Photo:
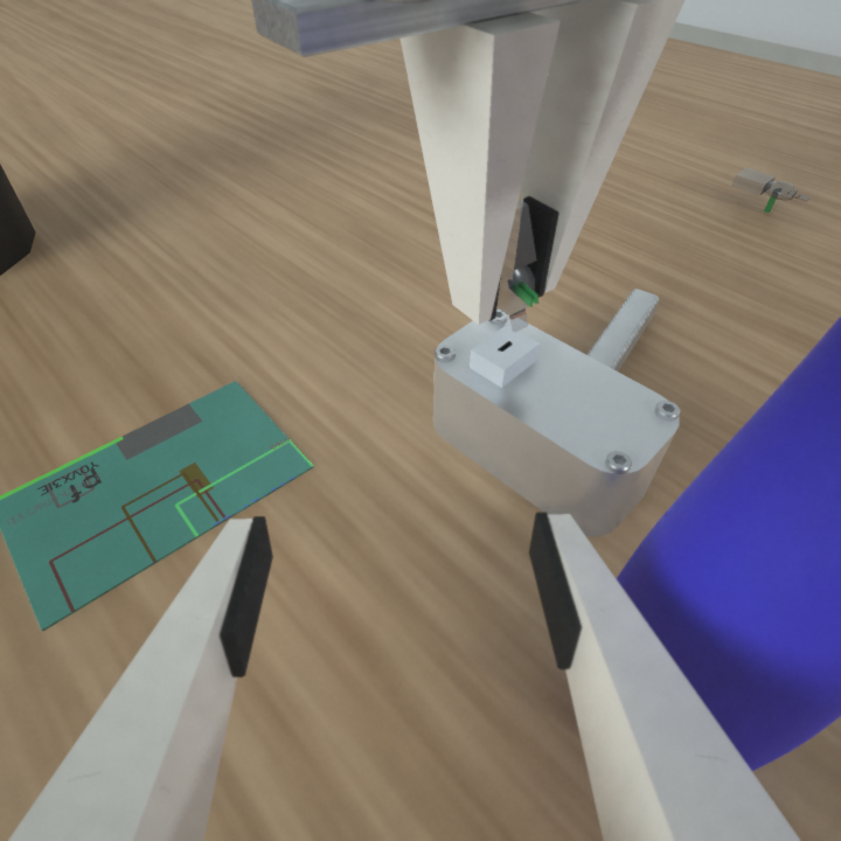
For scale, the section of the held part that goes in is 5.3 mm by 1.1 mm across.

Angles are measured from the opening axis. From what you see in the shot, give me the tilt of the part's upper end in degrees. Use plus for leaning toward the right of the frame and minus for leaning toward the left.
-16.2°
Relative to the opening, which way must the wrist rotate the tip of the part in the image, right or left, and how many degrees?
Left, 16.2 degrees
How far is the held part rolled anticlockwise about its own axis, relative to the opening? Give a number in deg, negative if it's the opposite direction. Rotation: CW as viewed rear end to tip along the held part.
-24.3
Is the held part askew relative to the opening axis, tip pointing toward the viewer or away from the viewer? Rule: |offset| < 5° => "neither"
neither
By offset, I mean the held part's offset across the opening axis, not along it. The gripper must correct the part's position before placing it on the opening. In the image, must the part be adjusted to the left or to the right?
To the left
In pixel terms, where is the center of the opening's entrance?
(505, 346)
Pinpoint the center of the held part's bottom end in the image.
(521, 328)
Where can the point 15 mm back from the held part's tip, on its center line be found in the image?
(512, 285)
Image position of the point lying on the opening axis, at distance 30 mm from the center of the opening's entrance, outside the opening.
(518, 259)
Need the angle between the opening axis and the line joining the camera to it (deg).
50.6
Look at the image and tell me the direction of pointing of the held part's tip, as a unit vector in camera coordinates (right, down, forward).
[0.27, 0.69, 0.67]
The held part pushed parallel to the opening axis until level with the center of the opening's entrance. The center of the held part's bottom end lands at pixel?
(518, 346)
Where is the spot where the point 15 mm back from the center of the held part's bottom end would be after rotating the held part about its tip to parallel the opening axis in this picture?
(528, 285)
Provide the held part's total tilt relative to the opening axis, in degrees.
16.2
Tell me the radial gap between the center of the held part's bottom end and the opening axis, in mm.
3.8
